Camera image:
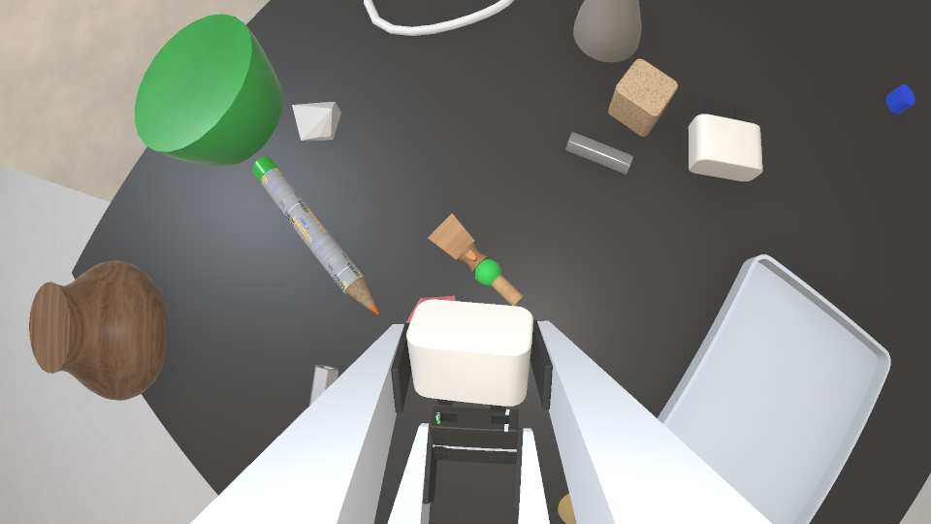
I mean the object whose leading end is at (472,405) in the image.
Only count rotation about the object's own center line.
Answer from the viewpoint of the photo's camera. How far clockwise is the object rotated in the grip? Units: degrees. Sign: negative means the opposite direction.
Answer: 9
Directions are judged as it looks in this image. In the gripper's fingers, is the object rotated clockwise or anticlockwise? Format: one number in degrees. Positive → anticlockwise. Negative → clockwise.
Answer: -9
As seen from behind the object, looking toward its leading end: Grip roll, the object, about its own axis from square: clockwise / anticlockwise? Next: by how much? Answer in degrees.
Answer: clockwise, 9 degrees
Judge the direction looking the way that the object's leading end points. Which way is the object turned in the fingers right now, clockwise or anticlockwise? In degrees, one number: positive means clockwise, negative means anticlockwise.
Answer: 9
